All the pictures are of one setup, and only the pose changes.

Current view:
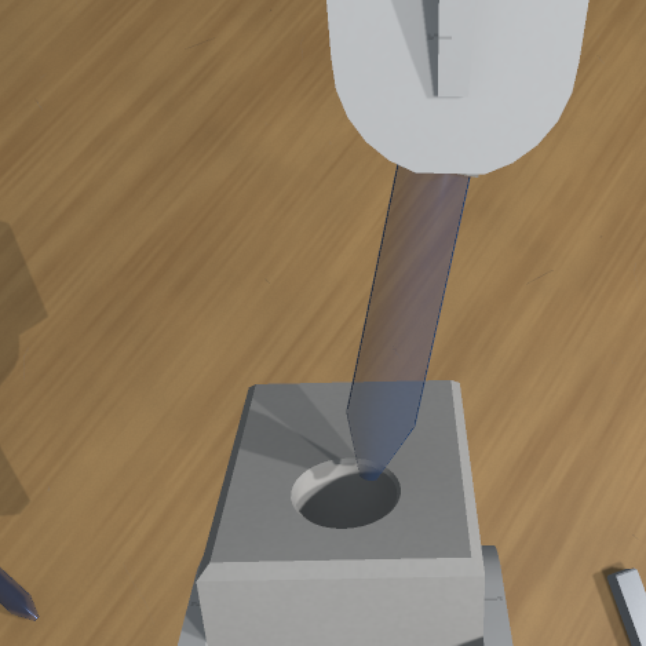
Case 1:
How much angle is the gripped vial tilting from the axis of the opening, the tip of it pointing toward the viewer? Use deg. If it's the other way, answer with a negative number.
16
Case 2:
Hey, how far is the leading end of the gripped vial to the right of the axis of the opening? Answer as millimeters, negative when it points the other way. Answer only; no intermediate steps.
2.7
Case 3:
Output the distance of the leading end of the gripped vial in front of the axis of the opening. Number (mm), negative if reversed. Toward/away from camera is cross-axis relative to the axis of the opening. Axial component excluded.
-1.7
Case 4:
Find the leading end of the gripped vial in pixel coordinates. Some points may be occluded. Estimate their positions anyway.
[368, 477]

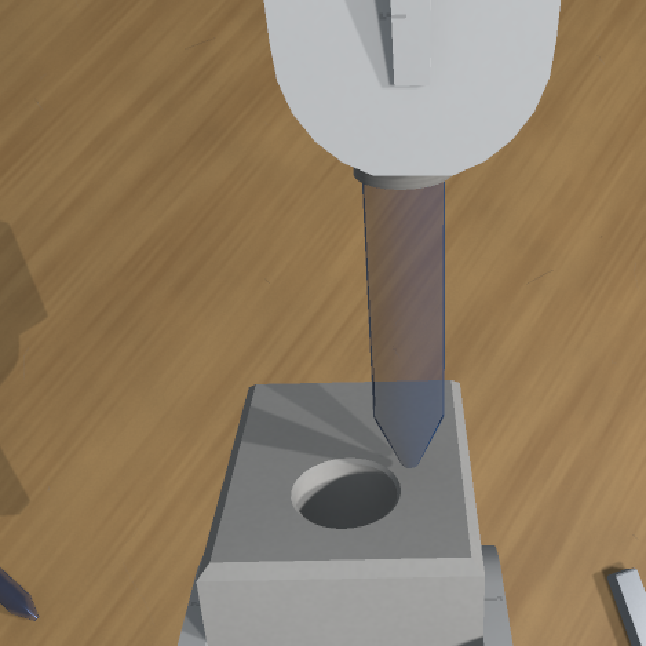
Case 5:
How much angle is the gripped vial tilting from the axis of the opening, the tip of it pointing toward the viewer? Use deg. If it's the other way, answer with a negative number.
-2
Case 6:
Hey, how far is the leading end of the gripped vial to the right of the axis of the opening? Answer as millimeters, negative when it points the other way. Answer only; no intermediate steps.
7.7
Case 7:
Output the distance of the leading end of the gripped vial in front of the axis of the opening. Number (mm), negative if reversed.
-3.5
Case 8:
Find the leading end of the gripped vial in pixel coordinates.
[409, 462]

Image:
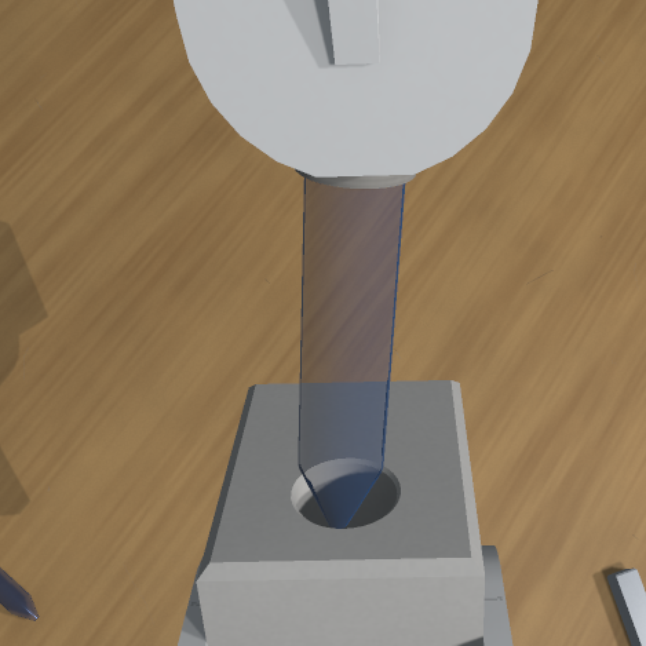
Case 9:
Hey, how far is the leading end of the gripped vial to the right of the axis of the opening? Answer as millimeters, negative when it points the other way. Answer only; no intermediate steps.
-1.1
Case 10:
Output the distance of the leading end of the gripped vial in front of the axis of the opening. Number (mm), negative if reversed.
12.8
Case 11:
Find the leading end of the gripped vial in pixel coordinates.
[338, 522]

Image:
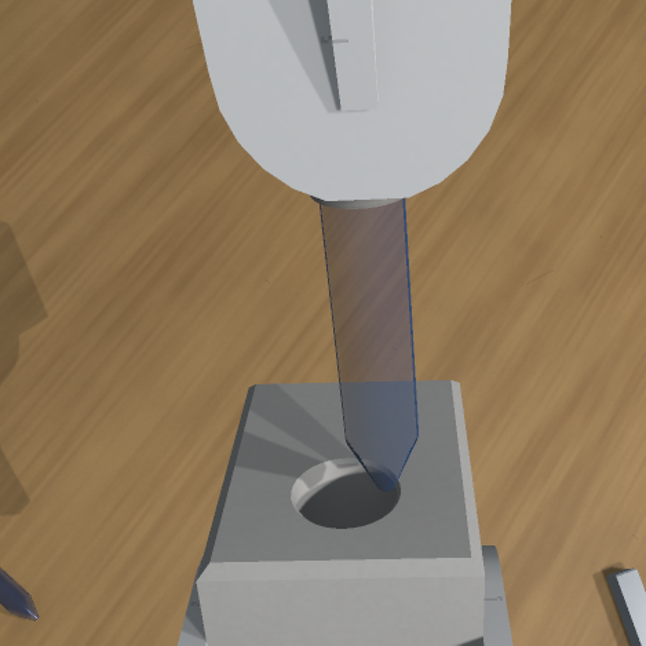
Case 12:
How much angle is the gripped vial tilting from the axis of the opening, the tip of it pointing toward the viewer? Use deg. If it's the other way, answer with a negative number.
-2
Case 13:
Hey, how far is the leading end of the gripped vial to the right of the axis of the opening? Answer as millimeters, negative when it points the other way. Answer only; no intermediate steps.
4.7
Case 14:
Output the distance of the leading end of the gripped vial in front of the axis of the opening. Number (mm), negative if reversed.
0.3
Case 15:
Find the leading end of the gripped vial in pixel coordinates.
[386, 485]

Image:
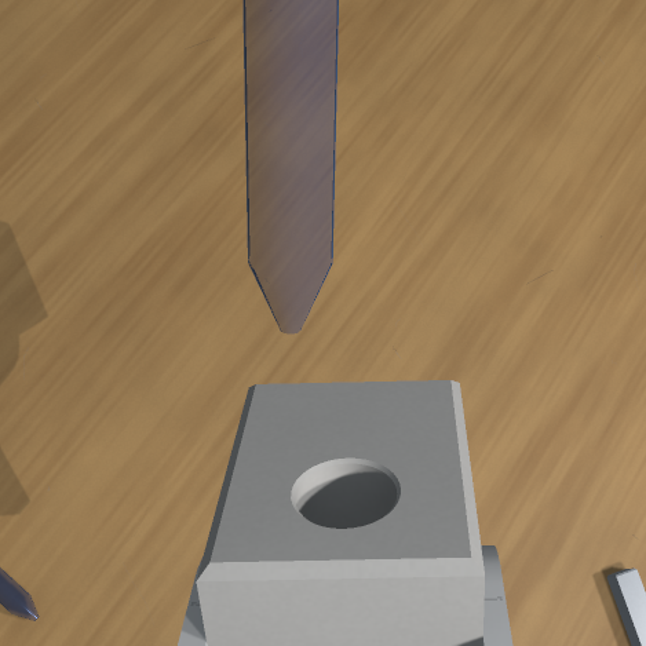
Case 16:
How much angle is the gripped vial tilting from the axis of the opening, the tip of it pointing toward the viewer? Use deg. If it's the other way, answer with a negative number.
3
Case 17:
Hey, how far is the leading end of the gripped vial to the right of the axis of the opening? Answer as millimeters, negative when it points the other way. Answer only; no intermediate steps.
-4.7
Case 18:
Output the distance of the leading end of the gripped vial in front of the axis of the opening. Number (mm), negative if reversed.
2.6
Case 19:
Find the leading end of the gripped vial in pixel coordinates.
[290, 329]

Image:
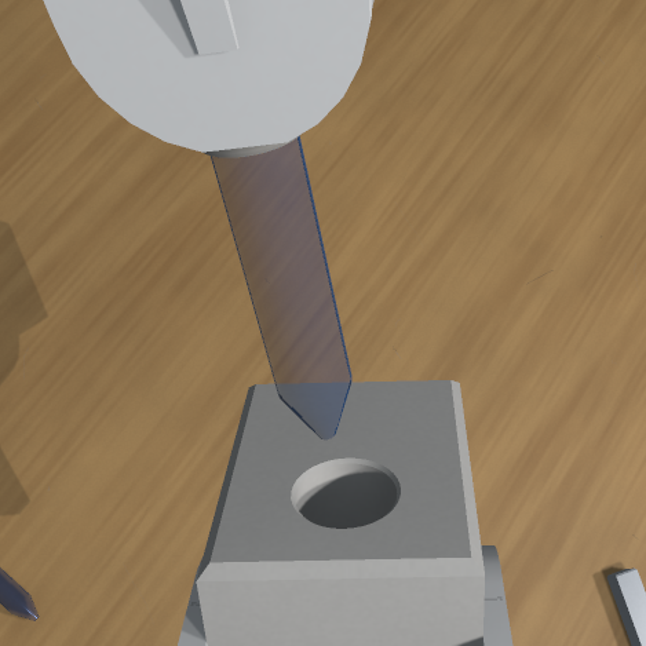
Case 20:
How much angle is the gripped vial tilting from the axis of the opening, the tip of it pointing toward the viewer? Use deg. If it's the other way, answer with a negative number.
-7
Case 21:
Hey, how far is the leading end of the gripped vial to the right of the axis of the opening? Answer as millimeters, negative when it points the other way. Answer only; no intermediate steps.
-1.7
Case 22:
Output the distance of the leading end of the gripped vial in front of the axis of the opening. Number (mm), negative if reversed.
-1.2
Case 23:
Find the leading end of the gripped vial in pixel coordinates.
[327, 433]

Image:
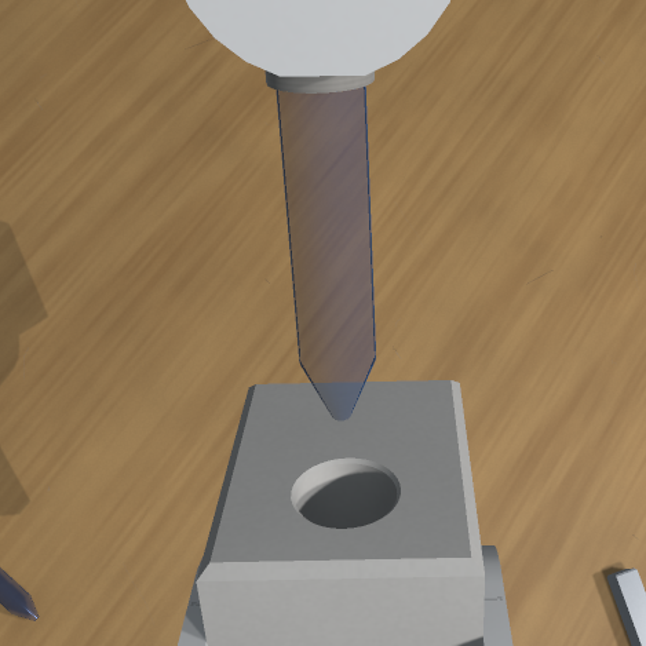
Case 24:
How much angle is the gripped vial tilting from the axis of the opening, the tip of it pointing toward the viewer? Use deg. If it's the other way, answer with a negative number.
0
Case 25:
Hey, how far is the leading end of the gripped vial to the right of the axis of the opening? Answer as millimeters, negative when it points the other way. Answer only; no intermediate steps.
0.0
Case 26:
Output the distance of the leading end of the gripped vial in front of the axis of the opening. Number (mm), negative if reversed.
0.0
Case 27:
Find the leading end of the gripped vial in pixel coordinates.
[341, 415]

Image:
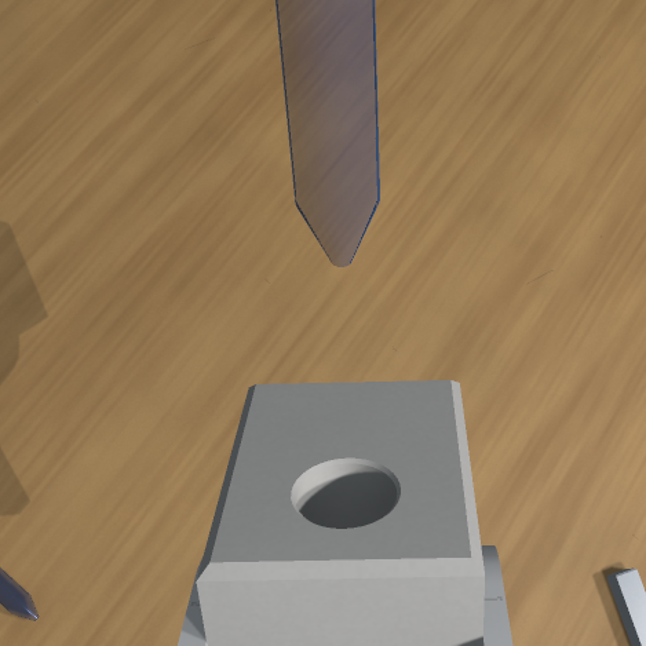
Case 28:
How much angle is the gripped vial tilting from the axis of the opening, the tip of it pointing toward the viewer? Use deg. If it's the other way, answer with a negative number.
-11
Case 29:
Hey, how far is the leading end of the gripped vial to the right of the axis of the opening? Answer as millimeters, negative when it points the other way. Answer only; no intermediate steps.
1.0
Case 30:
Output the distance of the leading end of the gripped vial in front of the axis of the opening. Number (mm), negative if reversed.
-0.7
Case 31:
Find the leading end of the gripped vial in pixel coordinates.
[341, 261]
